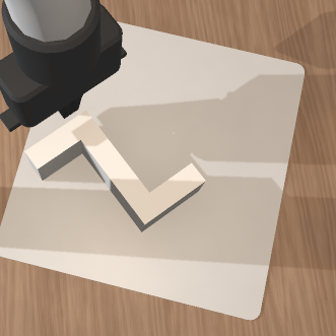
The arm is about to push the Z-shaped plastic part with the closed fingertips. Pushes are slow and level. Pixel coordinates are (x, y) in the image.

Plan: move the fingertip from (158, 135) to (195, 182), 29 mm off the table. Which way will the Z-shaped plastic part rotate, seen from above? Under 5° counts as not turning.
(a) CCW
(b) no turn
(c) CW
c
